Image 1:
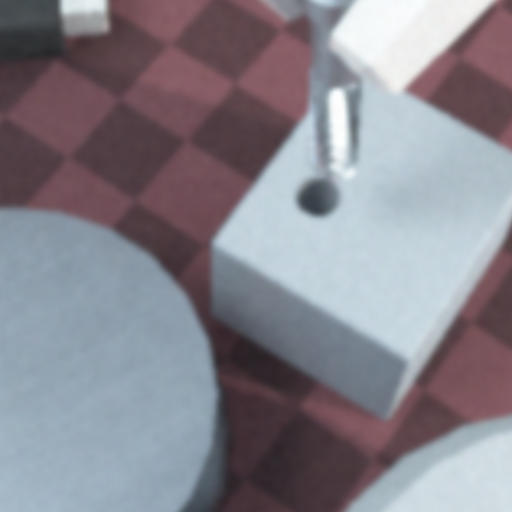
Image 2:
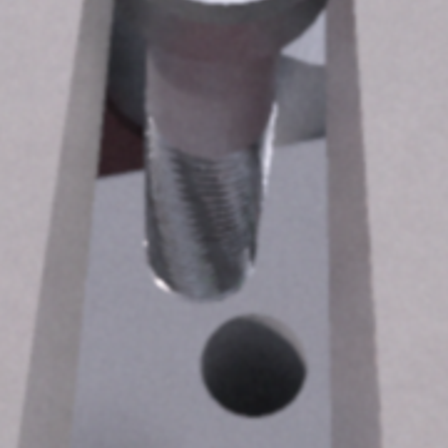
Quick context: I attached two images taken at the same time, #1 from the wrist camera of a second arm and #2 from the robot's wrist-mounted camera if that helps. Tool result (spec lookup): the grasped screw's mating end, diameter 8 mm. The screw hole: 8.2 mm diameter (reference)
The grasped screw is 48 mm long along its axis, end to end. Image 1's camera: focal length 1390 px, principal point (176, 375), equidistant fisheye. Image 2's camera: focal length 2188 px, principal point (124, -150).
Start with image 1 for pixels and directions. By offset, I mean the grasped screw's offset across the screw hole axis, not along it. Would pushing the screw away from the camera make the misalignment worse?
No
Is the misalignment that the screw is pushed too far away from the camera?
No
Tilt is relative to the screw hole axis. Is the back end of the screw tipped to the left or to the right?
left
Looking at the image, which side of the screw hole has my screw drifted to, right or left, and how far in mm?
Right, 1.6 mm
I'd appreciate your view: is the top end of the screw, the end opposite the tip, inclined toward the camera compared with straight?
No
